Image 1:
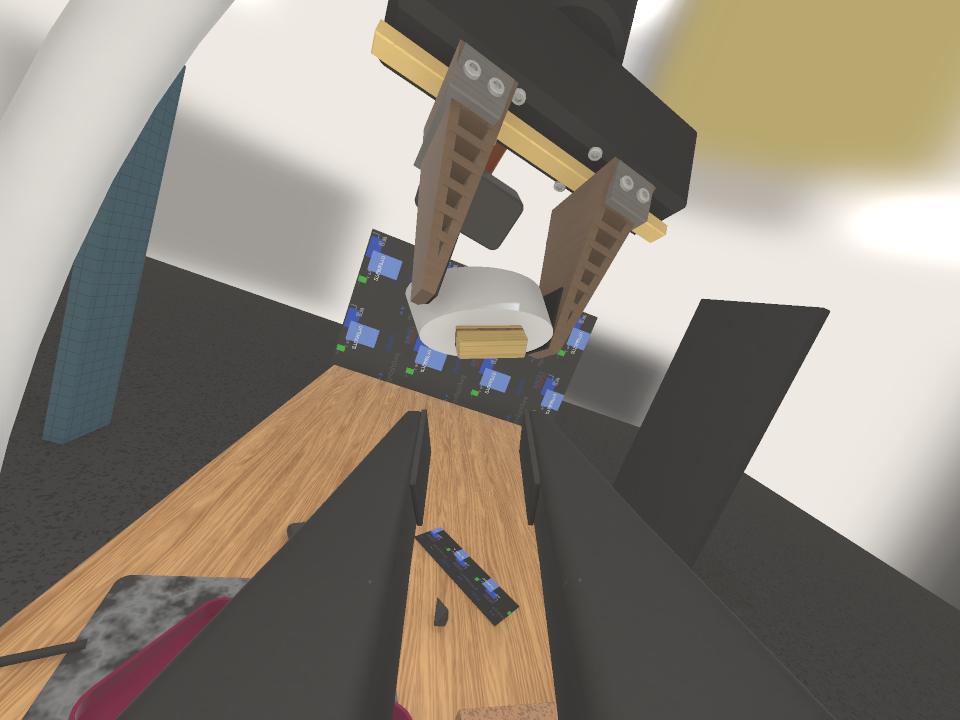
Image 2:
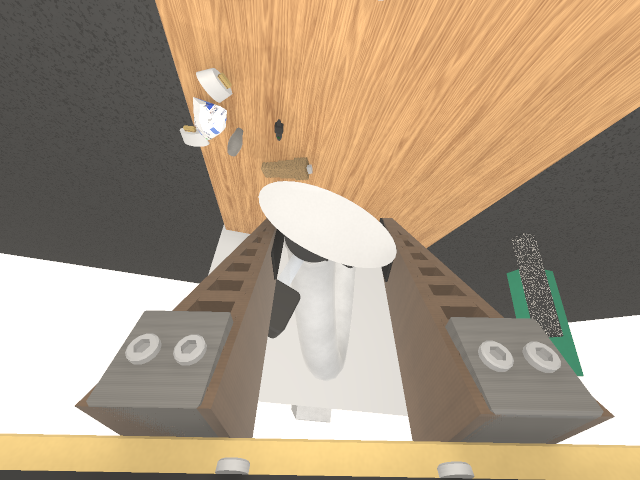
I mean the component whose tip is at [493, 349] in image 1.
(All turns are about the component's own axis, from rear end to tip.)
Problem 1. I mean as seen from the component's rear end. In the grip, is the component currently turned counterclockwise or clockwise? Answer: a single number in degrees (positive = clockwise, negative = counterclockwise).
+25.5
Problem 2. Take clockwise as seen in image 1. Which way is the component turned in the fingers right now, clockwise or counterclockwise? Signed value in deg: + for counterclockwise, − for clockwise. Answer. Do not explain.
+25.5
